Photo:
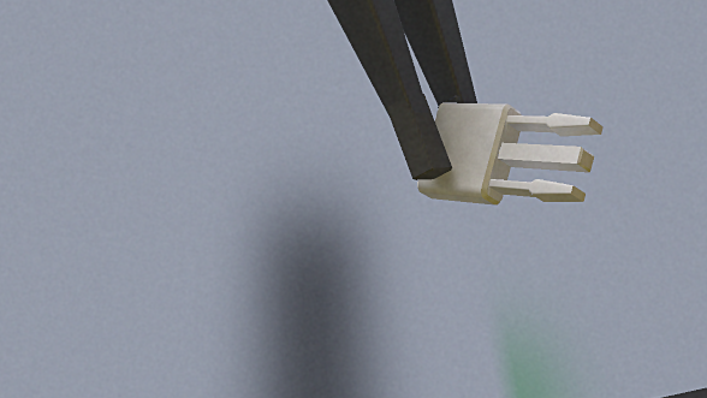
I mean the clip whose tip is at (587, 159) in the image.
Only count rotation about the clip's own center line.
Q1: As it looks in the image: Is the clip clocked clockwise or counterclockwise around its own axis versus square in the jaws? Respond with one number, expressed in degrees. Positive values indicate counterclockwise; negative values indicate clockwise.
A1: -20
